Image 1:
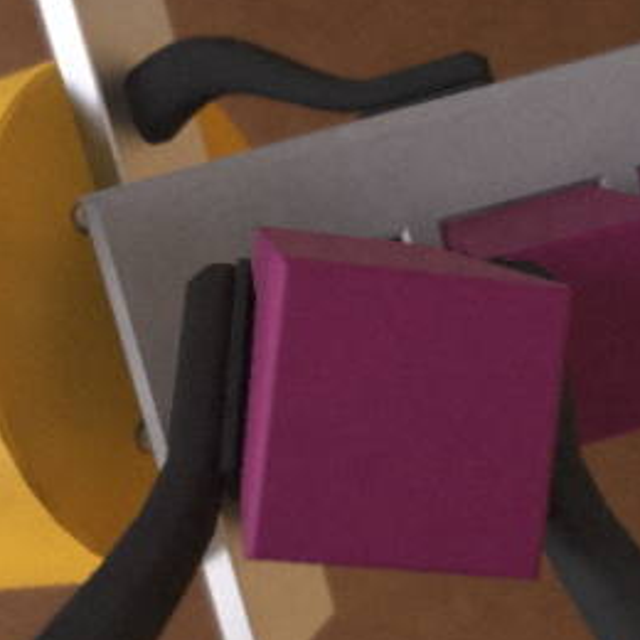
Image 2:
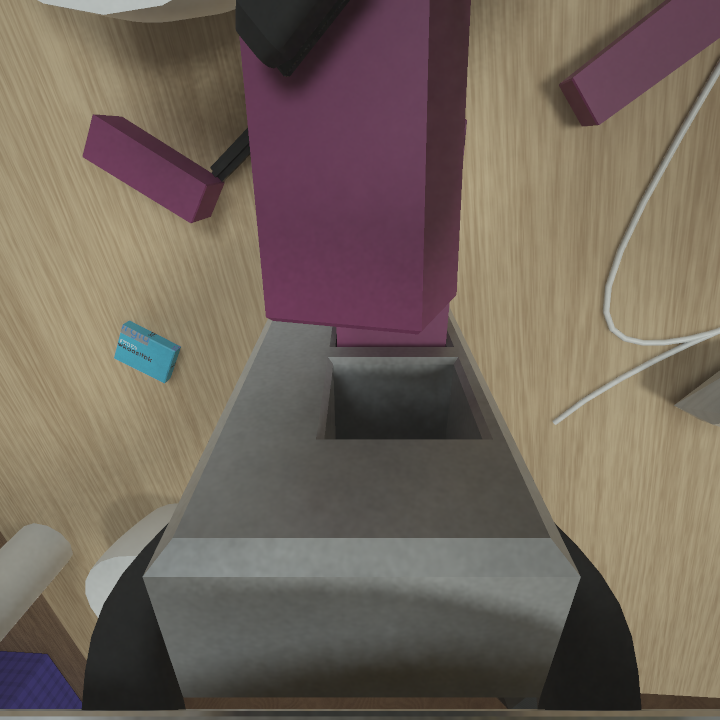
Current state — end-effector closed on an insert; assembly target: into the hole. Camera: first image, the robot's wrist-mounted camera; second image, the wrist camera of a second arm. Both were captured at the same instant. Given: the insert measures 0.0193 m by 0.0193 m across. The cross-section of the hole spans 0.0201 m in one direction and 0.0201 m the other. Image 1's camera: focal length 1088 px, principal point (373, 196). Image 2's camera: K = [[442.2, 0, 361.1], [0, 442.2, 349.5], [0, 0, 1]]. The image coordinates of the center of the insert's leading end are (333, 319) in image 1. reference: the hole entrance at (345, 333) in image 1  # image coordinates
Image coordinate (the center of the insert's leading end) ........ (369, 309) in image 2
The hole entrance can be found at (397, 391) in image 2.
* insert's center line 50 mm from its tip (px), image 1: (401, 408)
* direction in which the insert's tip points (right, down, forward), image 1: [-0.13, -0.01, 0.99]
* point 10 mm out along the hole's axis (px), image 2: (400, 329)
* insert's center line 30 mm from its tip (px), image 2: (365, 44)
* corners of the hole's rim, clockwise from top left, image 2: (333, 359), (454, 359), (483, 434), (323, 434)
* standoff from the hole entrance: 13 mm
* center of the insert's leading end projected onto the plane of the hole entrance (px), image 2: (368, 391)
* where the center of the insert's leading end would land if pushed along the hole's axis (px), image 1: (336, 301)
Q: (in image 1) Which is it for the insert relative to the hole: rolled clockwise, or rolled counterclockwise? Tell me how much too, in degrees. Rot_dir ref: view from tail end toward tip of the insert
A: clockwise, 22°
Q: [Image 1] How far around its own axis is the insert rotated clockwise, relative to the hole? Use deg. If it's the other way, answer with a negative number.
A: 22
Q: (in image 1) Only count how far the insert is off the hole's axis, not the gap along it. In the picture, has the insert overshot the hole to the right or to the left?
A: It has overshot to the left.
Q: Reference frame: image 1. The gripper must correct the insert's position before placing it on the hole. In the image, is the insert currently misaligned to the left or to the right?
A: To the left
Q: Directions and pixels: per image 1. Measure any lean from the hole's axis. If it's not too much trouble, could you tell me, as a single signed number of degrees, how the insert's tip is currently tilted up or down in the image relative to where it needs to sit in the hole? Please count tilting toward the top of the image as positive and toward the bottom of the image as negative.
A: -3°
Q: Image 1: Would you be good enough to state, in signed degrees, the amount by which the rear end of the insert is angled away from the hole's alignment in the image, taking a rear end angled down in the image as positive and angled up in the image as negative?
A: -3°
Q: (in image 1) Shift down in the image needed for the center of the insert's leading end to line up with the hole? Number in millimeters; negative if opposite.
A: 4
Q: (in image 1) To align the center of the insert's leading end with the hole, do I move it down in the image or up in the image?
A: down
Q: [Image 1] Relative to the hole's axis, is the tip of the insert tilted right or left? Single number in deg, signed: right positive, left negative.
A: -7
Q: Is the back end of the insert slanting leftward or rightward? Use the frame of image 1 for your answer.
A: It slants rightward.
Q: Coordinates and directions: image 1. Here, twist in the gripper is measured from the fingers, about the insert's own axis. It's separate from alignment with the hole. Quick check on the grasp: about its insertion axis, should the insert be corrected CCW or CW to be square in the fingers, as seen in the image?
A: CCW
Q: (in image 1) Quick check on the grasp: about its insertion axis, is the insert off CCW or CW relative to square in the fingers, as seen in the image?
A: CW
